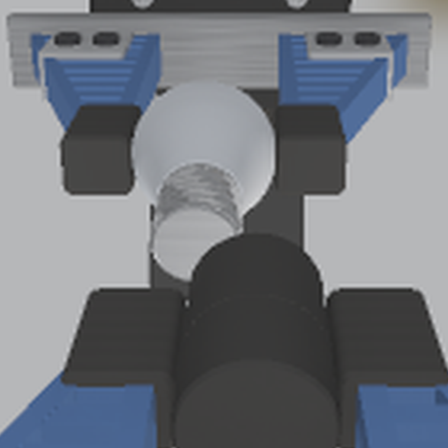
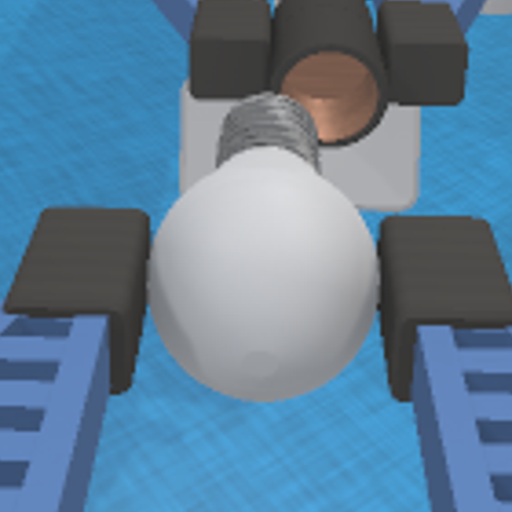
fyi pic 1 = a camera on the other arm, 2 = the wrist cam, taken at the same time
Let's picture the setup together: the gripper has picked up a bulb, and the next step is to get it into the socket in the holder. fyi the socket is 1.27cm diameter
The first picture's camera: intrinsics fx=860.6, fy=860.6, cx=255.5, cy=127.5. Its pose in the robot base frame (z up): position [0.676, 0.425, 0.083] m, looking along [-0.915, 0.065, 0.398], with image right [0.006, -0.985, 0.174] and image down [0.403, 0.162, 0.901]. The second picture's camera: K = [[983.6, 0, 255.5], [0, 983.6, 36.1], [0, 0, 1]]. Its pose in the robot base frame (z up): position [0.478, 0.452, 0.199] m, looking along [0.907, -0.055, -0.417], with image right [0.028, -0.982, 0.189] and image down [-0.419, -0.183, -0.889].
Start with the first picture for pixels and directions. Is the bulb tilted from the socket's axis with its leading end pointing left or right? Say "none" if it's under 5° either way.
none

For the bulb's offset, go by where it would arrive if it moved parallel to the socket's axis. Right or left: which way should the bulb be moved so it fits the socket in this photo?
right

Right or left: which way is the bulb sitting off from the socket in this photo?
left

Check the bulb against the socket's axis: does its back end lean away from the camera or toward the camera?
toward

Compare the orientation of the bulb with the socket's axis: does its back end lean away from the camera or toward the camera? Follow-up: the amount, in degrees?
toward, 4°

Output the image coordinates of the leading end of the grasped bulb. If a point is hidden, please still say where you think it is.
(195, 246)

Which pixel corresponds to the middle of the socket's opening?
(255, 290)

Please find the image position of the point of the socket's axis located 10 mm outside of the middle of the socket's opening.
(255, 247)

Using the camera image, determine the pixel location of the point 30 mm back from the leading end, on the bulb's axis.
(205, 140)

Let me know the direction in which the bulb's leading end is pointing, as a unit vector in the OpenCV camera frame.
[0.01, 0.44, -0.90]

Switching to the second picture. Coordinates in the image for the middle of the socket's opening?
(329, 97)

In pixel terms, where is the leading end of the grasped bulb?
(268, 133)

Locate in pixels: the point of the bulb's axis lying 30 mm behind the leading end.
(262, 308)

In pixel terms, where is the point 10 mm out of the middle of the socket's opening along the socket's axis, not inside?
(332, 134)

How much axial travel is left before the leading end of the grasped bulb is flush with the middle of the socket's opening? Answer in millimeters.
10 mm

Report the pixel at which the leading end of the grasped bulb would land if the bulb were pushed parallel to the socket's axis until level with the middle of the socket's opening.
(269, 96)

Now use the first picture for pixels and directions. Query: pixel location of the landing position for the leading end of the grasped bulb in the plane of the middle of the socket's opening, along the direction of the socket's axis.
(190, 289)
